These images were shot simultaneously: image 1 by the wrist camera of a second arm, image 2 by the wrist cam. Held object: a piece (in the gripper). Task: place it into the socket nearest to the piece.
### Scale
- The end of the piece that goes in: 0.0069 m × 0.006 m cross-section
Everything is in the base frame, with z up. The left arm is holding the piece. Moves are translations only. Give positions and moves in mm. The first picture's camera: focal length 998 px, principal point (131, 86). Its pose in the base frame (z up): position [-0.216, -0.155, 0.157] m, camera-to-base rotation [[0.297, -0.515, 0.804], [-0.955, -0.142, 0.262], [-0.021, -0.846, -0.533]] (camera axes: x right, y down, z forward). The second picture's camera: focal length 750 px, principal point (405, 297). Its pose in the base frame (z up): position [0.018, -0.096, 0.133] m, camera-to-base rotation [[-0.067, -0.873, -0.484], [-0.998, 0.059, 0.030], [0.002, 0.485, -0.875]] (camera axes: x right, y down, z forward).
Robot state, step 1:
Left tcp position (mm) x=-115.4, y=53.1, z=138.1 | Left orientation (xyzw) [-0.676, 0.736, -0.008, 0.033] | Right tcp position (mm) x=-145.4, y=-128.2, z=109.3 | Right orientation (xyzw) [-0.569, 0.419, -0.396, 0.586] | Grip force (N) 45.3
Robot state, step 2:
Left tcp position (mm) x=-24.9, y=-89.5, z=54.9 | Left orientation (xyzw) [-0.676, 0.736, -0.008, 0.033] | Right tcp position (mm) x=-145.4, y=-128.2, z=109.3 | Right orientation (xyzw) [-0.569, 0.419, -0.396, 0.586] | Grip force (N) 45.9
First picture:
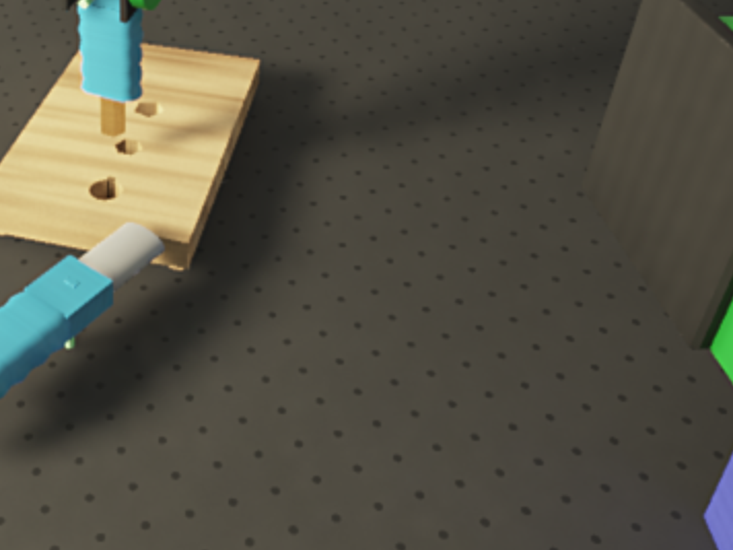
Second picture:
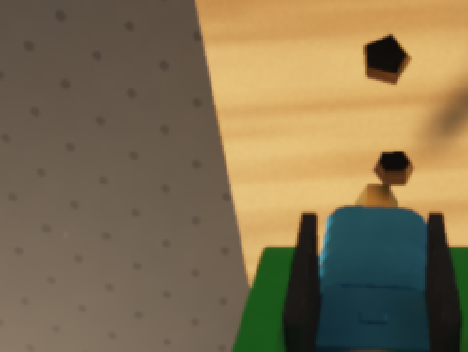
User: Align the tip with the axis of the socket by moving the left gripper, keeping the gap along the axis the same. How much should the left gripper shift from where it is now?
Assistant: x=2.8, y=-2.8, z=0.0
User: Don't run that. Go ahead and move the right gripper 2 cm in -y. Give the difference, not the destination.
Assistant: x=0.0, y=-20.0, z=0.0
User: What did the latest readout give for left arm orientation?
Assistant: [-0.676, 0.736, -0.008, 0.033]
